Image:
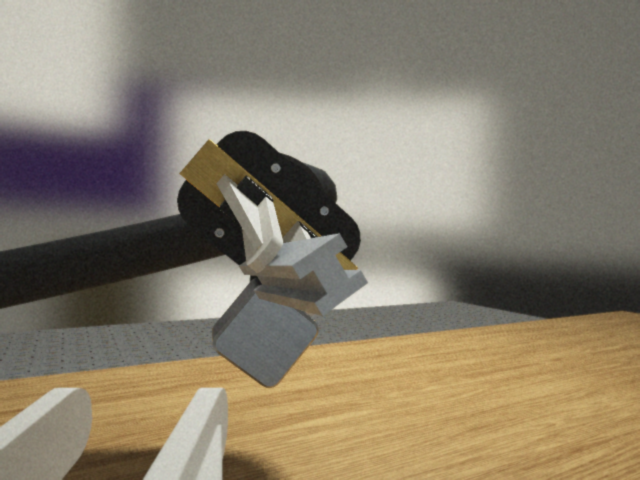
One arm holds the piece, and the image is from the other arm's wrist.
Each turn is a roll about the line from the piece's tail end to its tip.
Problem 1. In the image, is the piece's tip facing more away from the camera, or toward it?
toward
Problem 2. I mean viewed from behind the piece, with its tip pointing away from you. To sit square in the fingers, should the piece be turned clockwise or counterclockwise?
clockwise
